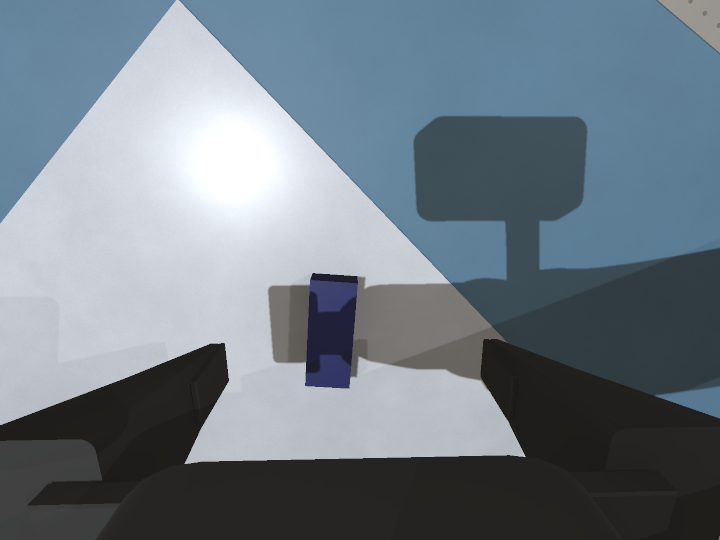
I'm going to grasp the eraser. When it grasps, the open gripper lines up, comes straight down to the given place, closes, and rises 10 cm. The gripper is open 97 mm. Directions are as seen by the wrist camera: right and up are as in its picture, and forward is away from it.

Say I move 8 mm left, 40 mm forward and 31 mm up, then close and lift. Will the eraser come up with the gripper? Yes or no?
Yes

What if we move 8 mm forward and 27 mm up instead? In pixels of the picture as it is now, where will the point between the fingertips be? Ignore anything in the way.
[355, 288]

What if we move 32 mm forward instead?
[356, 343]
